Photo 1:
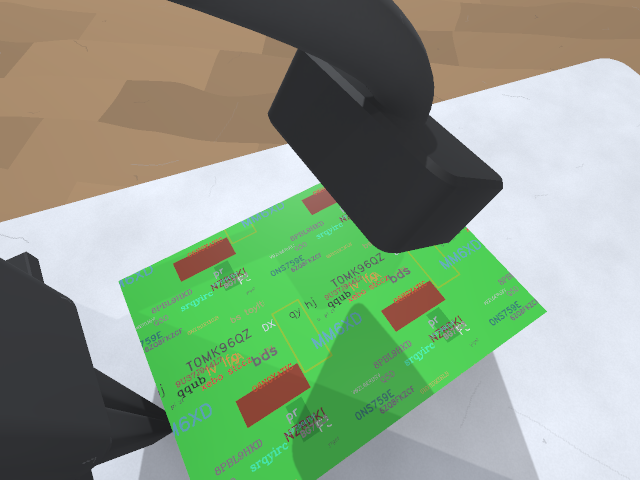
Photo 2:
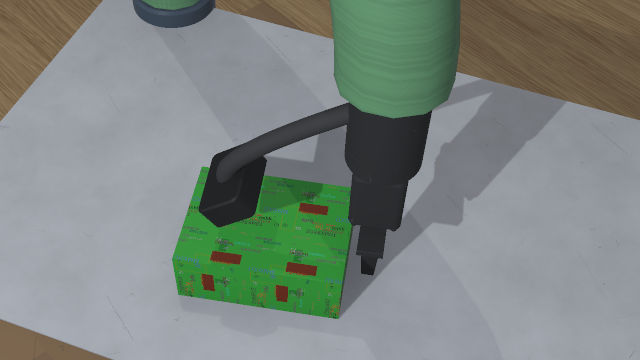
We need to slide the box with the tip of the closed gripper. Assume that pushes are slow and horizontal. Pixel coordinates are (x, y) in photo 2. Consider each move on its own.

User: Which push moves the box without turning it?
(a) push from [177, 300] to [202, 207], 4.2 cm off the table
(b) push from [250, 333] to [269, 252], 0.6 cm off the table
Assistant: (b)
